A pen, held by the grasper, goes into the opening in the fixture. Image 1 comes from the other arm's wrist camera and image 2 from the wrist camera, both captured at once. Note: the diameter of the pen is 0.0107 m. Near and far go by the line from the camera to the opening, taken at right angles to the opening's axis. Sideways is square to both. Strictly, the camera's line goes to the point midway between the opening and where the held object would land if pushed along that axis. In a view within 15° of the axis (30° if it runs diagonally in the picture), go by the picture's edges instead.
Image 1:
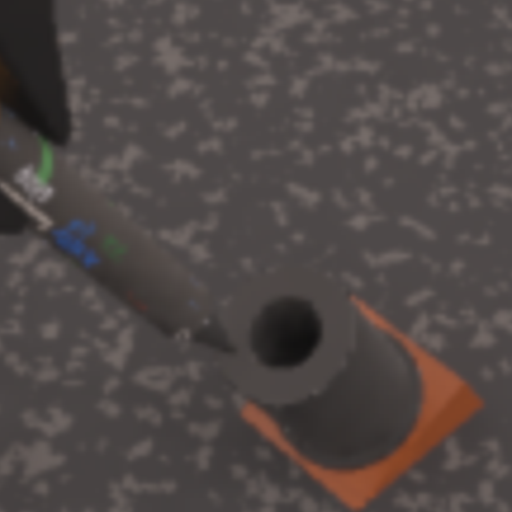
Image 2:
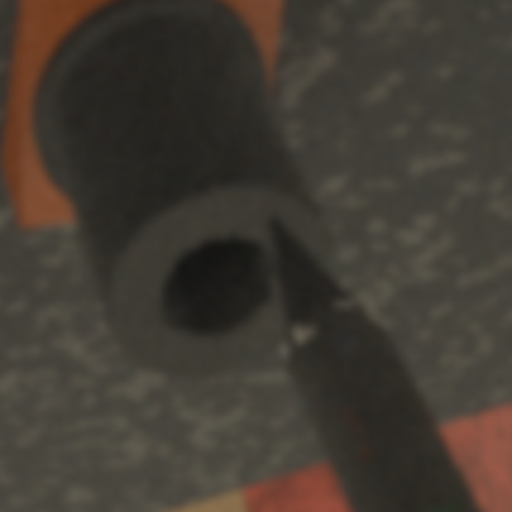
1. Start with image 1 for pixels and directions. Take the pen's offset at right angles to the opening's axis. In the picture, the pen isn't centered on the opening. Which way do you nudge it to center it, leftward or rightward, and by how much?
Rightward, 9.5 mm
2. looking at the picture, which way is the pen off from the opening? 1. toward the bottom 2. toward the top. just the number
1
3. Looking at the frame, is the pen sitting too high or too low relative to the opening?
Too low
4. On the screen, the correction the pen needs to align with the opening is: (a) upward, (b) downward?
(a) upward
